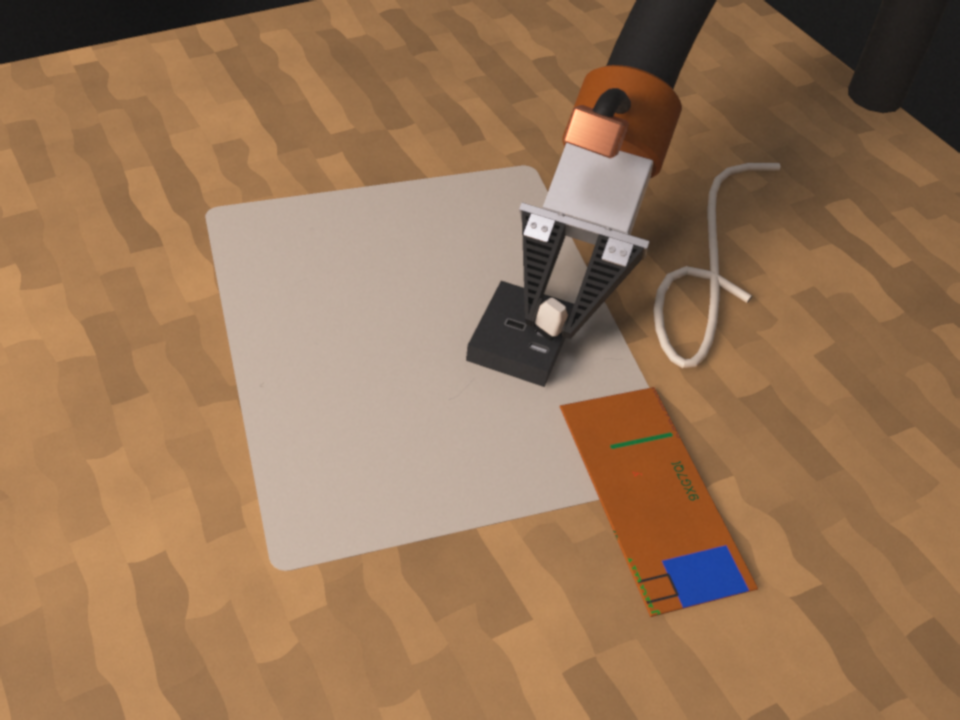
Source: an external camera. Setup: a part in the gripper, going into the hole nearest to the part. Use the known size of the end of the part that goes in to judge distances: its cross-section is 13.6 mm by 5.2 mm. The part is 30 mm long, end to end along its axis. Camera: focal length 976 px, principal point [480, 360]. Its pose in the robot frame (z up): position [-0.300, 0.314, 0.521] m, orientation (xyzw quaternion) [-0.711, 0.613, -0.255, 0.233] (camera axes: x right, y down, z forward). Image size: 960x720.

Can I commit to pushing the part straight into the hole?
No. Tilt the part's upper end 6° left, pivoting on its leading end. Roll it 19° counterclockwise, as seen from its upper end. Shift the part 2 mm away from the camera. Then guide it straight in.

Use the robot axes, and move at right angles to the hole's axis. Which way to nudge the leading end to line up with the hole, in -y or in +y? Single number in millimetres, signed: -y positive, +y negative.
0

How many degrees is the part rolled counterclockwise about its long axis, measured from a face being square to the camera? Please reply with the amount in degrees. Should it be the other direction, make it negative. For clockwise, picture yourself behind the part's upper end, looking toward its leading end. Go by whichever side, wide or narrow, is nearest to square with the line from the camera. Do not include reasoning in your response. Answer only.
-23

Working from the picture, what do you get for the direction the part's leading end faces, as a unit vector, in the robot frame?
[-0.02, 0.10, -0.99]

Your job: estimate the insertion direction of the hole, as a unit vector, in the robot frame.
[0.00, 0.00, -1.00]

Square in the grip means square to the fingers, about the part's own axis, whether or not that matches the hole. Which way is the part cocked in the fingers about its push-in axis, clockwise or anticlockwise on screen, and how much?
clockwise, 19°

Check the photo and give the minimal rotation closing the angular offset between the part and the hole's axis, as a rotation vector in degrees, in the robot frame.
[-6, -1, 0]

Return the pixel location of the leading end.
[545, 334]

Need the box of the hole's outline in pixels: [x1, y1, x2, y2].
[535, 329, 554, 339]

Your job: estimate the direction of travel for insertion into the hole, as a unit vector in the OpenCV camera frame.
[-0.08, 0.64, 0.76]

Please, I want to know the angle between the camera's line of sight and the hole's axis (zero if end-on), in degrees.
42°

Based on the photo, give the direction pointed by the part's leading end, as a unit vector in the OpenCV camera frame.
[-0.18, 0.64, 0.75]

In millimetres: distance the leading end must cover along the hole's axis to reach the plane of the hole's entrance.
2 mm

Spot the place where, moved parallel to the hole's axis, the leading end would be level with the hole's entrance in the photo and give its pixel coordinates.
[545, 336]
